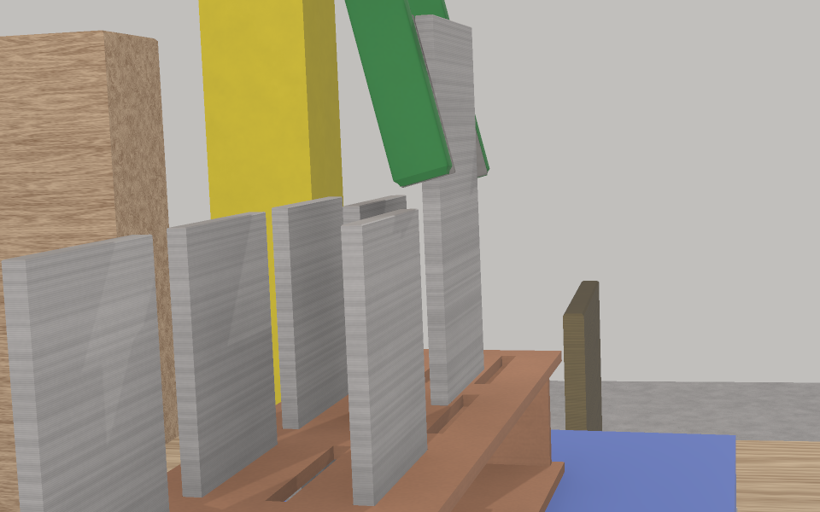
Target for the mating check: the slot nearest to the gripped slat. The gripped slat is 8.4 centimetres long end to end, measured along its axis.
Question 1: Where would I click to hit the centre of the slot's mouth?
x=453, y=412

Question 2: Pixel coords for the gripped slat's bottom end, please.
x=459, y=386

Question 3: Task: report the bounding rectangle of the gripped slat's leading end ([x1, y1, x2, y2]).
[430, 370, 484, 405]

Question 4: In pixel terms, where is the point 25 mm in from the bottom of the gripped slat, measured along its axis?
x=455, y=280

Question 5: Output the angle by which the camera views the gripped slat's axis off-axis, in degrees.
78

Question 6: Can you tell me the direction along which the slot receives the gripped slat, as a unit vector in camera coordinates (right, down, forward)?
[0.04, 0.99, 0.11]

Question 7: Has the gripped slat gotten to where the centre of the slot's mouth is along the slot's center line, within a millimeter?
No

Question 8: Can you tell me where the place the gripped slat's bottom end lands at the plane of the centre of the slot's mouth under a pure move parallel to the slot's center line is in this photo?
x=460, y=414

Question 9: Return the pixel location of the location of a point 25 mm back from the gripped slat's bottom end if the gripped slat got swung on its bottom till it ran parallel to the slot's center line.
x=455, y=280

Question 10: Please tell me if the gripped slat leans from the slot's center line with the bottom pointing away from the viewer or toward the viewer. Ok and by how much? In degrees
0 degrees

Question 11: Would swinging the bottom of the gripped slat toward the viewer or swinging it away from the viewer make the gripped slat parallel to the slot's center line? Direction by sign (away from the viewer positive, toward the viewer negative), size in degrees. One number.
0

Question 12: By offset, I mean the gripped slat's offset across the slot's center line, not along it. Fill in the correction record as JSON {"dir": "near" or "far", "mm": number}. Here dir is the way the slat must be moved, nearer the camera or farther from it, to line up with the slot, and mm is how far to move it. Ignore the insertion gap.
{"dir": "far", "mm": 1.6}

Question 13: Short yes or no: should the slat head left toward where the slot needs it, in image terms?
Yes

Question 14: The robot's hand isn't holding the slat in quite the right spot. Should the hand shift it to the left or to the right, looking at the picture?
It should shift it to the left.

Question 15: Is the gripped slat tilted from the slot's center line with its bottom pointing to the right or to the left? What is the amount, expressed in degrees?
0 degrees

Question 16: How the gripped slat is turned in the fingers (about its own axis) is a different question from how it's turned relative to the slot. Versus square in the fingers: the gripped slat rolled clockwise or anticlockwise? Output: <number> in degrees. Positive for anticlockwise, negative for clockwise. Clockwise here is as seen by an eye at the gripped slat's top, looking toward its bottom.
-2

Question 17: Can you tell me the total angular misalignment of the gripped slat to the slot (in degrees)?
0
